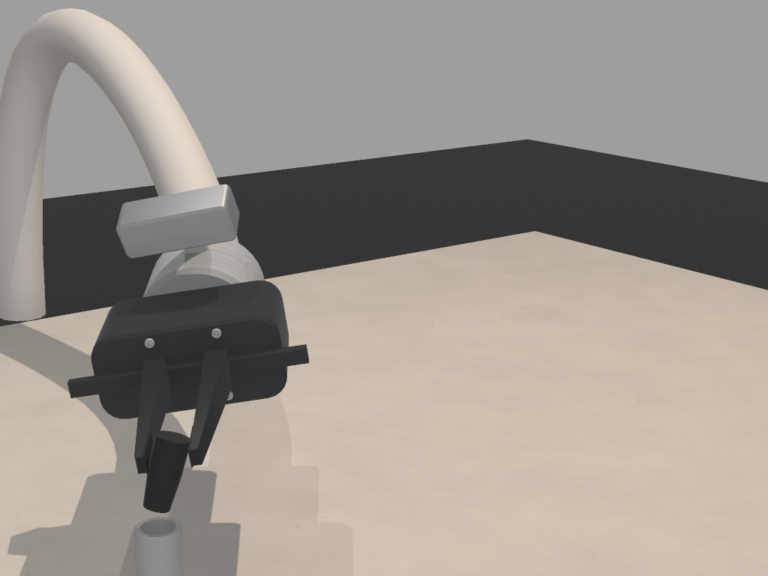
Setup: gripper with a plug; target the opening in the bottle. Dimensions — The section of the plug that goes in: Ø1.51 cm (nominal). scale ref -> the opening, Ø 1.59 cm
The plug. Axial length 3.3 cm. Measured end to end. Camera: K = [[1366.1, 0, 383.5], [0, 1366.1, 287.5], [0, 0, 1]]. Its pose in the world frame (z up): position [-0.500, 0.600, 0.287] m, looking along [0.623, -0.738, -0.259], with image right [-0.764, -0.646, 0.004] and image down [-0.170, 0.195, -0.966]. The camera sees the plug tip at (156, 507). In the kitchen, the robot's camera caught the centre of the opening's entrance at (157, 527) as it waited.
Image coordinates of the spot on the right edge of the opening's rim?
(176, 525)
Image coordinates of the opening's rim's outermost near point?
(158, 534)
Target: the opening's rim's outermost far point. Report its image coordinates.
(157, 519)
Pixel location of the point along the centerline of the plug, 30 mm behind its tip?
(171, 443)
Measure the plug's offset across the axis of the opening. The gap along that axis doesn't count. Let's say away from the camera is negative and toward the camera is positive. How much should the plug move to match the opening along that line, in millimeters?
-1.9 mm
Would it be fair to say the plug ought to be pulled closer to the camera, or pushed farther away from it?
pushed
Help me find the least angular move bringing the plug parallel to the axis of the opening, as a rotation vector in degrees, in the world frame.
[-14, 7, 0]
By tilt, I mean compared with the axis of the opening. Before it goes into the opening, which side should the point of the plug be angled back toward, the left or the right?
It should be angled back toward the right.
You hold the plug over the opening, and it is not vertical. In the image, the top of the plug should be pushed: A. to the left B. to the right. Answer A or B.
A
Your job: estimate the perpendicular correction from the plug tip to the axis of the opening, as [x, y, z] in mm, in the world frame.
[1.3, -1.4, 0.0]
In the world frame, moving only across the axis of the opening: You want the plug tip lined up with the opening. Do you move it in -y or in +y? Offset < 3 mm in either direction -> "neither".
neither
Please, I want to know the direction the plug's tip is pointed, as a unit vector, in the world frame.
[0.11, 0.24, -0.96]
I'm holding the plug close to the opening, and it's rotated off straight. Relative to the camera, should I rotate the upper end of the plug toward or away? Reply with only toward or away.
toward
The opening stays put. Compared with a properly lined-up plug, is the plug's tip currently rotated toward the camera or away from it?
The tip is rotated 4° toward the camera.
